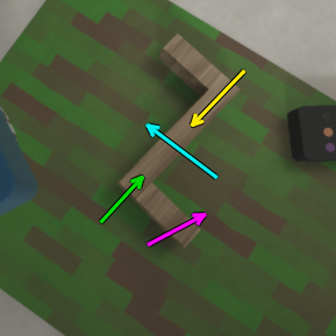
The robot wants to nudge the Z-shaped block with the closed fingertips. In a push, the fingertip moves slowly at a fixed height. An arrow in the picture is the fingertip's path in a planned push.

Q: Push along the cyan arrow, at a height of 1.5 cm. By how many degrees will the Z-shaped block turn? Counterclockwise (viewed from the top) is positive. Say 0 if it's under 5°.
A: -17
